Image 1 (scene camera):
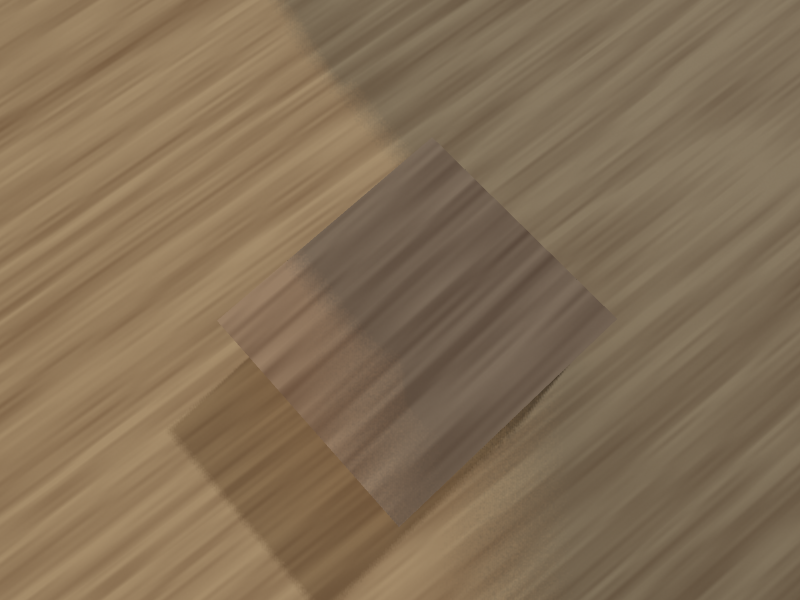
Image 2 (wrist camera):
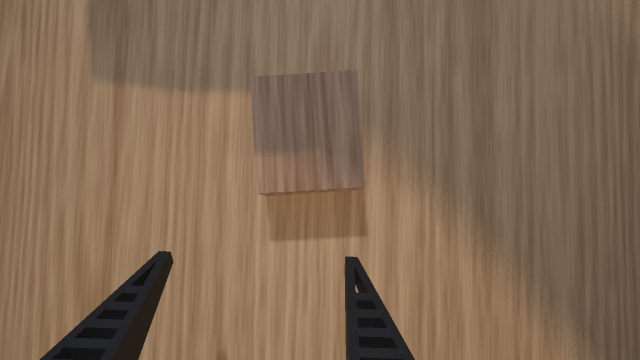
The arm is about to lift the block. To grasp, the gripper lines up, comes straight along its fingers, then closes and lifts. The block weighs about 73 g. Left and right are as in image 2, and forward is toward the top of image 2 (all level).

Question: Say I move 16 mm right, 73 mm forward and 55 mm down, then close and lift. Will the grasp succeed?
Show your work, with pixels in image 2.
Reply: Open fingertips: (243, 107) and (369, 110)
Their height above the table: 26 mm
Way in: clear.
The fingers overlap it by 16 mm from their tips.
Width at the pads: 55 mm
Once gripped, the pads press on it about 5° from head-on.
Weight: about 73 g
Center of mass: (308, 137)
The pads can hold that.
Answer: Yes

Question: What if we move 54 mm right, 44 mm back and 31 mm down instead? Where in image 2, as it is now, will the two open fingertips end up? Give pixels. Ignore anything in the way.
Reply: (314, 348) and (463, 353)

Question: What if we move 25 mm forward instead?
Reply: (173, 192) and (344, 197)

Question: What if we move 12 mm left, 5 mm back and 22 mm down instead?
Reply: (163, 263) and (316, 267)

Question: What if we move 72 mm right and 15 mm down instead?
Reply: (355, 253) and (516, 257)

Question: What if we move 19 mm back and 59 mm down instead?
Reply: (213, 279) and (340, 283)

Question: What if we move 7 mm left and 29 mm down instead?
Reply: (180, 249) and (326, 253)

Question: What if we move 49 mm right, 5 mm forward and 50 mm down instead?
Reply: (304, 235) and (437, 239)

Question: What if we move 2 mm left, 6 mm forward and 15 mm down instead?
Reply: (179, 239) and (337, 243)
